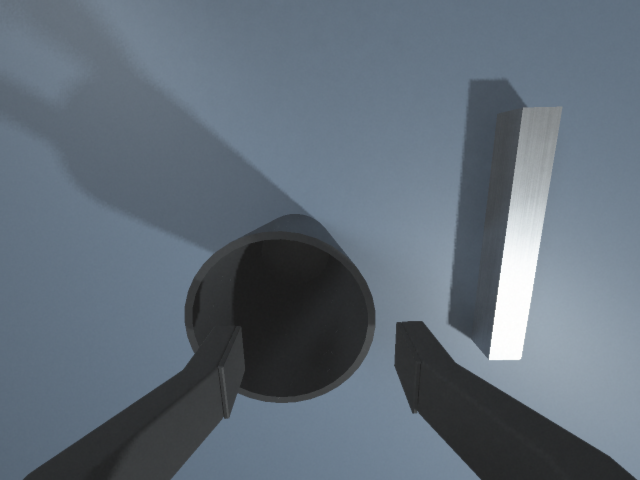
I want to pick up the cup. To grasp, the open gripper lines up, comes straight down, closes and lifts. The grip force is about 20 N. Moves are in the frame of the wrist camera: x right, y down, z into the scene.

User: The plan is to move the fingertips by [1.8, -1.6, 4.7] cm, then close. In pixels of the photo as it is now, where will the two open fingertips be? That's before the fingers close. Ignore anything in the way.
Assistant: [297, 289] and [407, 286]

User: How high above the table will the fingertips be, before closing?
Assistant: 7.8 cm

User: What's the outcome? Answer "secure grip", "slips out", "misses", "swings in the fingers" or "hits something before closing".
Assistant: secure grip

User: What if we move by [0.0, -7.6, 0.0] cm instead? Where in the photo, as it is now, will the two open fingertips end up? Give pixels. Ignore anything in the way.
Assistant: [243, 161] and [394, 158]

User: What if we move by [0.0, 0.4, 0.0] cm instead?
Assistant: [242, 357] and [394, 353]

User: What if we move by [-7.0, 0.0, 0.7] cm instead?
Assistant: [85, 342] and [230, 338]

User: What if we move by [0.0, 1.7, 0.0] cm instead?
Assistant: [243, 389] and [394, 385]

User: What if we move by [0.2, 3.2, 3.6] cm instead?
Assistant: [264, 385] and [381, 382]

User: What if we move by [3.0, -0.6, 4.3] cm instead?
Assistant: [317, 310] and [430, 307]

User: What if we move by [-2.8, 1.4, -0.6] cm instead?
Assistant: [169, 389] and [328, 385]

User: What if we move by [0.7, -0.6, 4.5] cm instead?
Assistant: [275, 308] and [387, 305]
